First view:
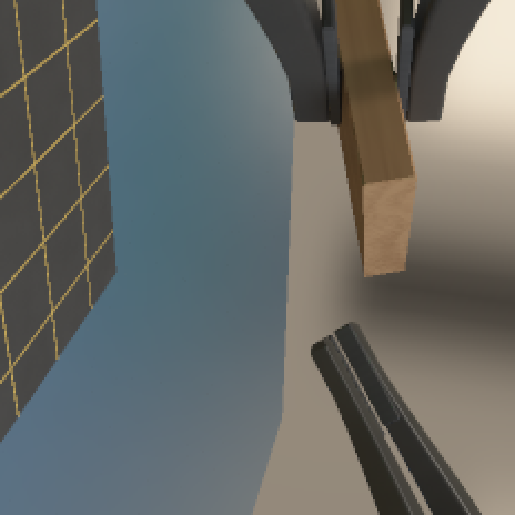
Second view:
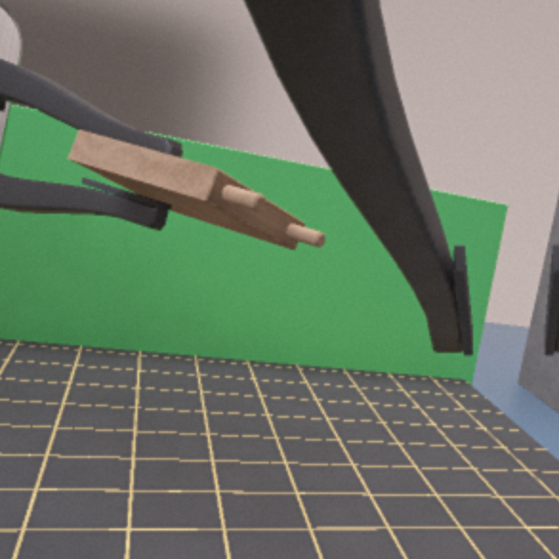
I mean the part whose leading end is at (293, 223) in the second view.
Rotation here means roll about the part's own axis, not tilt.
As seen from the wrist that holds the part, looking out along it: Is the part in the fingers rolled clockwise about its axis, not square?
No

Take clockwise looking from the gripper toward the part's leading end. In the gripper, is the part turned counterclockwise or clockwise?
Counterclockwise

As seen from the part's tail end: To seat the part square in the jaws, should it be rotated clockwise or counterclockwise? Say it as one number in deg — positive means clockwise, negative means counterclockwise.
10
